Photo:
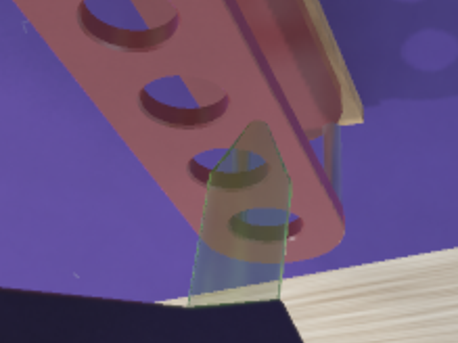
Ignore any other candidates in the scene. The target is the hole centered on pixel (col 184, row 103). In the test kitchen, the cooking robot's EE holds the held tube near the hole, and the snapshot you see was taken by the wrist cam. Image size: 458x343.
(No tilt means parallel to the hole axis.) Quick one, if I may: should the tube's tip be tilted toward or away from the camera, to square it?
Toward

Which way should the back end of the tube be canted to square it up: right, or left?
It should be canted right.

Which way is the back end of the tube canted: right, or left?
It's canted left.

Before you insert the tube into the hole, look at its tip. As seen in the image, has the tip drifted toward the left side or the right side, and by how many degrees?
The right side, 5 degrees

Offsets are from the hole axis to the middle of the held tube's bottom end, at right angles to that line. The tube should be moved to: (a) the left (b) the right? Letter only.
a

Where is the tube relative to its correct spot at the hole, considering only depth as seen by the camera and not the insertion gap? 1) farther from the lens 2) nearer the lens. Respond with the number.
2
